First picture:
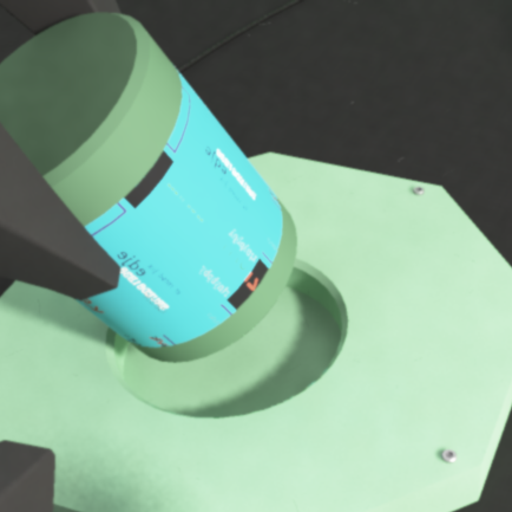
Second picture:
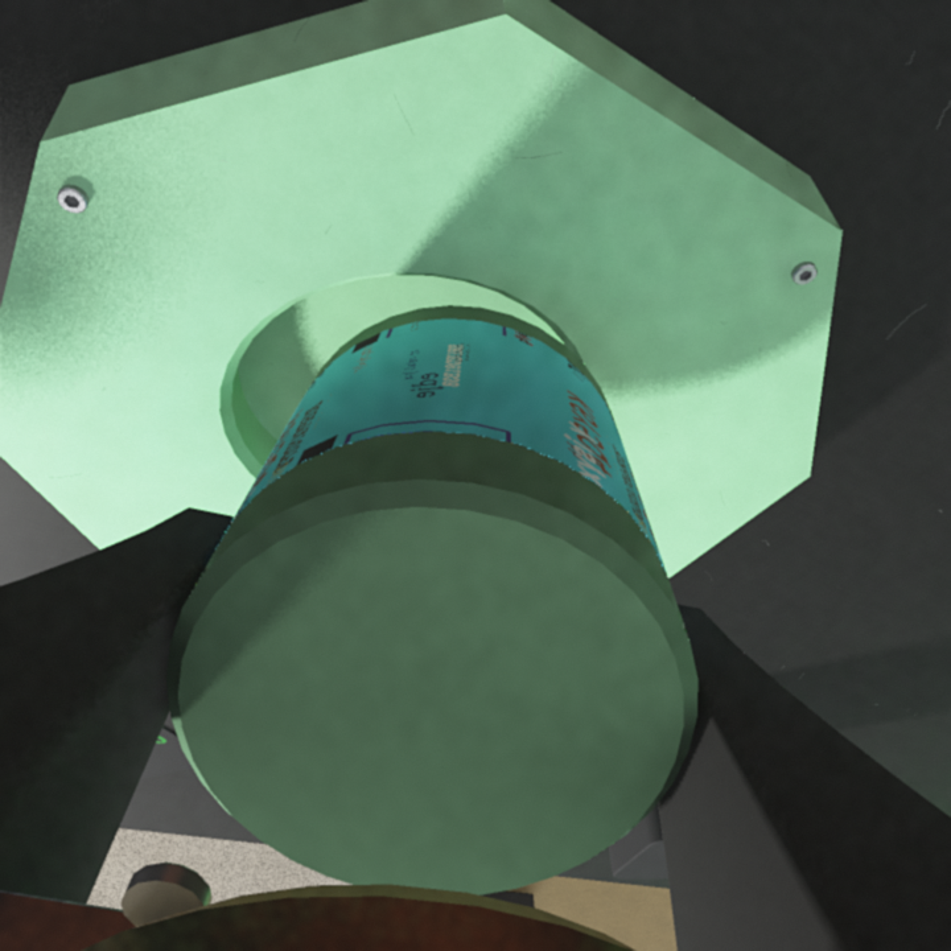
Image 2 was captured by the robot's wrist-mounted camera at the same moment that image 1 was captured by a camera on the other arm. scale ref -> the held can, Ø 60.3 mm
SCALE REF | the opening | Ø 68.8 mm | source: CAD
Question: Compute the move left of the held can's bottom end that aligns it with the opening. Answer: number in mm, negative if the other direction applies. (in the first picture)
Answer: -1.4

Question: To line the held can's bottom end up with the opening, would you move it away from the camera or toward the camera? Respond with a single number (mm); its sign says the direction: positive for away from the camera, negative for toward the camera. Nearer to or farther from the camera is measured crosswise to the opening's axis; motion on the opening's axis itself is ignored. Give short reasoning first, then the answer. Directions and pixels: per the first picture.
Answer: The first picture: leading end at [211, 278], opening at [228, 326]
The second picture: leading end at [456, 460], opening at [409, 423]
Let g be the gap along the axis, d the offset away from the first picture's camera, and s the offset to the right in the first picture
s ≈ -1.4 mm
In the first picture it looks 14.8 mm out along the axis: 0.73 g + 0.68 d = 14.8
In the second picture it looks 8.5 mm across the axis (right is positive): 0.99 d + 0.11 s = 8.5
Solving: g = 12.1 mm, d = 8.7 mm
=> -8.7

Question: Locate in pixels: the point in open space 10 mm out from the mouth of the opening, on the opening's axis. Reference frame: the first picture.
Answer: [222, 301]

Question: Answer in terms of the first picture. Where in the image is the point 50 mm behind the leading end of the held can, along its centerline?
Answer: [97, 162]

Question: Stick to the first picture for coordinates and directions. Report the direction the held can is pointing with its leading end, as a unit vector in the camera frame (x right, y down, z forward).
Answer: [0.39, 0.44, 0.81]

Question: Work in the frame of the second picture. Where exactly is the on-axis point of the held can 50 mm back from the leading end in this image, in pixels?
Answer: [440, 619]

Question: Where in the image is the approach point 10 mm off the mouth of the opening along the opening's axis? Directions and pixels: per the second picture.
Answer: [410, 461]

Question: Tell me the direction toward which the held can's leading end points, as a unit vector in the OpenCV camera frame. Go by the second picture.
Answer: [0.02, -0.44, 0.90]

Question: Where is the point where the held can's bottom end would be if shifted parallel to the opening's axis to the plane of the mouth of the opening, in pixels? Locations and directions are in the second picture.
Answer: [452, 414]

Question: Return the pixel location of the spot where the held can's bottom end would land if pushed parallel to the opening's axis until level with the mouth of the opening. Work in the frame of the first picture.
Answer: [219, 308]

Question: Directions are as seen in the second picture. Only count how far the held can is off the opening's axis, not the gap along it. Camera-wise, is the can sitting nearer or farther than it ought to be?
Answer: nearer

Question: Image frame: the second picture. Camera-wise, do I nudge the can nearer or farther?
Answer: farther
